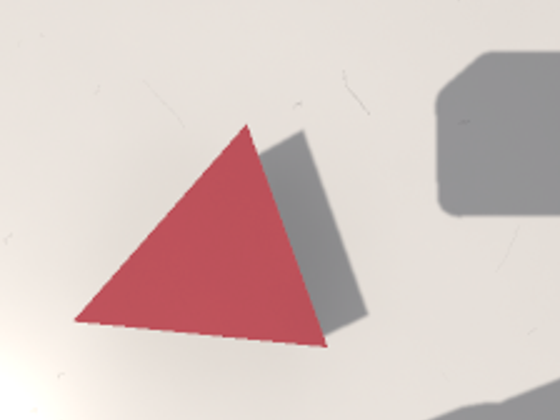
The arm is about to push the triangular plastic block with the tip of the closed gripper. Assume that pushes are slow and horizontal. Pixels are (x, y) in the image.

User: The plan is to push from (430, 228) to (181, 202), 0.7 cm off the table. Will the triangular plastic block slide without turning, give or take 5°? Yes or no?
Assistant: No
